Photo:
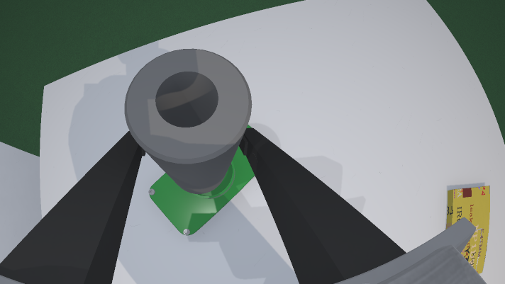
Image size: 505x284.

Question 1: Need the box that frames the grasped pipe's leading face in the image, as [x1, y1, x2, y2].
[171, 140, 226, 193]

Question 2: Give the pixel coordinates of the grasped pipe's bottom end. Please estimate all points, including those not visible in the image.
x=198, y=166

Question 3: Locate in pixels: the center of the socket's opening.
x=207, y=171

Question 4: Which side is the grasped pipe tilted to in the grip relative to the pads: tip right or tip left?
Right

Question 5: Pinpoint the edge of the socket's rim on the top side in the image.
x=206, y=147

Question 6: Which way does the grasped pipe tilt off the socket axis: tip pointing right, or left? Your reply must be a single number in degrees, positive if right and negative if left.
-8.1

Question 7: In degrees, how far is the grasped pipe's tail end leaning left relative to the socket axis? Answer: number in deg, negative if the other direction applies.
-8.1

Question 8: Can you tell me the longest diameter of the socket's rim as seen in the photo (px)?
50 px

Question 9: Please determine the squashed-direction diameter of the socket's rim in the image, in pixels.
48 px

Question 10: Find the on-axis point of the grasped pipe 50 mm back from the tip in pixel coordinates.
x=195, y=148

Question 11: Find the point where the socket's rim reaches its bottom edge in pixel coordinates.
x=207, y=196

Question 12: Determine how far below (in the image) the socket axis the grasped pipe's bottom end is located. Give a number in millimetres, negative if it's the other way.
3.7

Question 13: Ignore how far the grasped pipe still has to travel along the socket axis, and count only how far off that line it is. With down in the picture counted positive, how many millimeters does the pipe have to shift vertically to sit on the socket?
-3.7 mm

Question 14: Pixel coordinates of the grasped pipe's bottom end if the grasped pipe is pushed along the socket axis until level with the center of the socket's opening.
x=207, y=175

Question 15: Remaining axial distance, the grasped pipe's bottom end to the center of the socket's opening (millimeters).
Unclear from nearly end-on: roughly 25 to 48 mm. A look from the side would help.

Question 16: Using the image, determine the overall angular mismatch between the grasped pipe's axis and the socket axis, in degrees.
8.2°

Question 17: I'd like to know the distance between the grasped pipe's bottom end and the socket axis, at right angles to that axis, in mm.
3.7 mm
